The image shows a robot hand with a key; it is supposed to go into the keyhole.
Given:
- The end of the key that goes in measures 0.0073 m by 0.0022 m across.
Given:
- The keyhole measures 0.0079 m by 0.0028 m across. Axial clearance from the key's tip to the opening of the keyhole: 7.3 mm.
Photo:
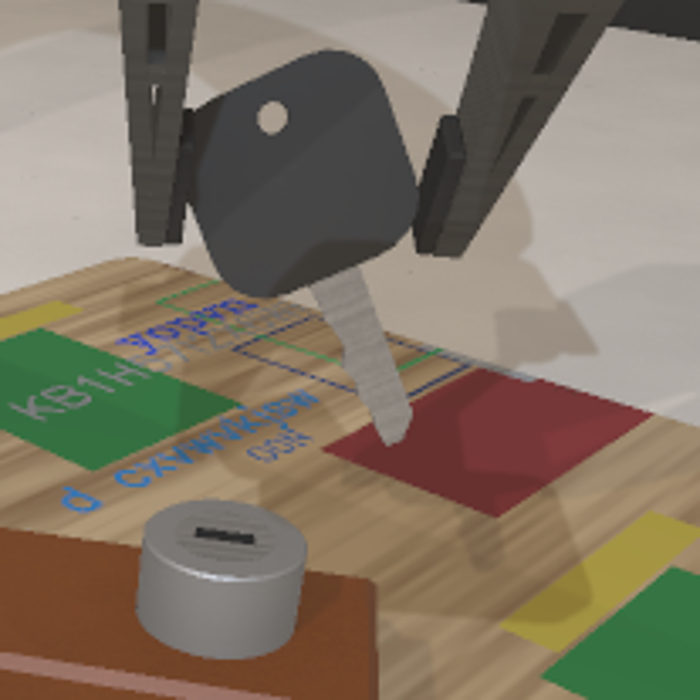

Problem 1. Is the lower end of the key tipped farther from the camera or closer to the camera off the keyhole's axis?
closer
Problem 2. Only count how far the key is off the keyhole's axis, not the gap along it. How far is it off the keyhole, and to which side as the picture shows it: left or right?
20 mm to the right
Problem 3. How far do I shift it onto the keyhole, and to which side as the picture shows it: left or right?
20 mm to the left
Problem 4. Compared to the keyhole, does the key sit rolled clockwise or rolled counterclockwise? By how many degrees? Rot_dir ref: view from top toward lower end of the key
Unclear from this view: somewhere between 2.0° clockwise and 27.0° counterclockwise. I'd look again from closer, or from another side.
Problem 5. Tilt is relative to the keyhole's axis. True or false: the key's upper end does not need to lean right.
false
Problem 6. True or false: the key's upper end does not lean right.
true
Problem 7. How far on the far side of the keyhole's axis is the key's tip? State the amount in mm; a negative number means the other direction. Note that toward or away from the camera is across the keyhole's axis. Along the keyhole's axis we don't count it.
21
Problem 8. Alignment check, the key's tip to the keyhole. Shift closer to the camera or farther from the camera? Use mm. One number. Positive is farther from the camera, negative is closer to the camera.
-21
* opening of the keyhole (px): (225, 536)
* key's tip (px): (392, 441)
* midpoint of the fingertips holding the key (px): (295, 231)
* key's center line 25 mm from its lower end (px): (331, 275)
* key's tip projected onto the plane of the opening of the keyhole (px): (383, 487)
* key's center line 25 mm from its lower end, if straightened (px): (427, 268)
